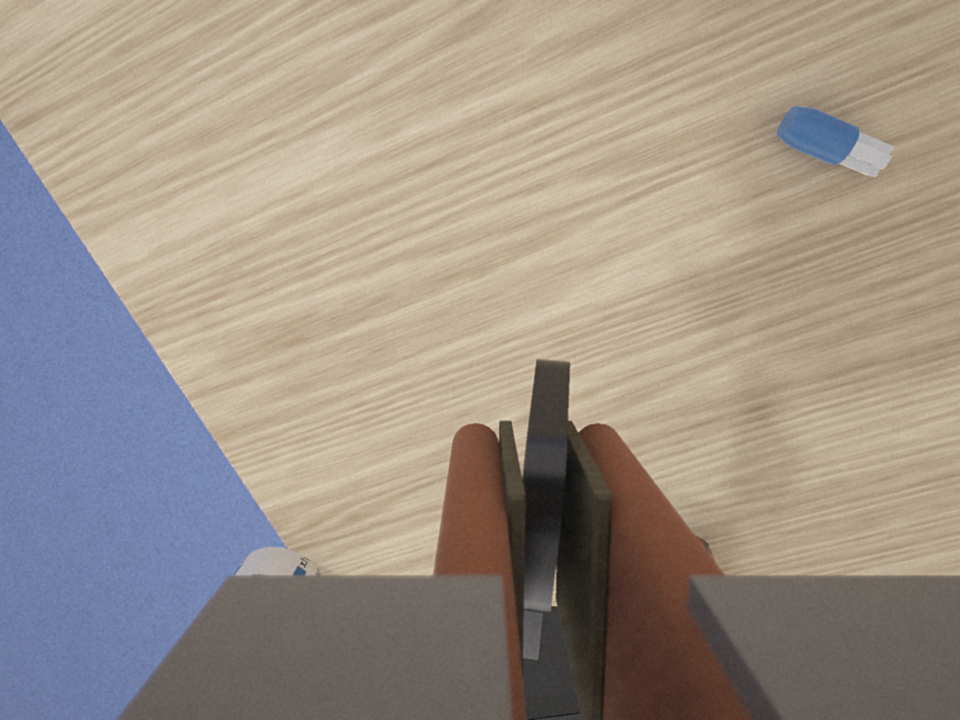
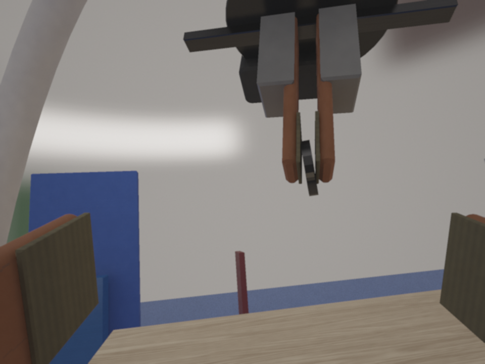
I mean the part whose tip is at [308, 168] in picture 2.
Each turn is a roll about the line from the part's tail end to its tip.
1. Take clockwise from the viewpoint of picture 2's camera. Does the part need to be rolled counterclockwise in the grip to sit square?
No
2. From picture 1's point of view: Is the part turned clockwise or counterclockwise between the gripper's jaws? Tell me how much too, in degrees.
8.5° clockwise
